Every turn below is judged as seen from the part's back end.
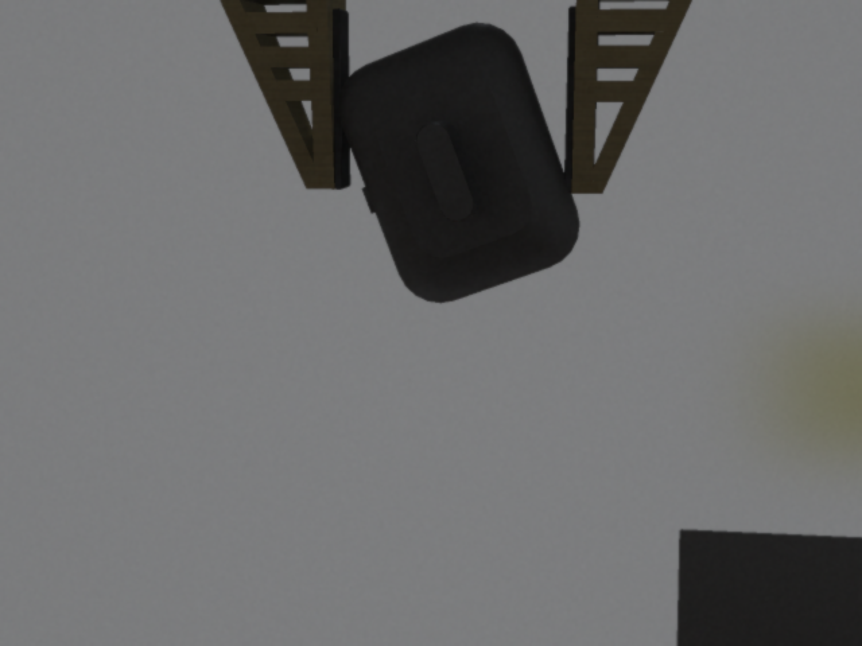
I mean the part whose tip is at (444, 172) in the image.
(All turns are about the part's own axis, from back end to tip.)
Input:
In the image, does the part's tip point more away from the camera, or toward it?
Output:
Toward
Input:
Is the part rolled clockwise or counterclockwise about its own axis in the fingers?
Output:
Clockwise
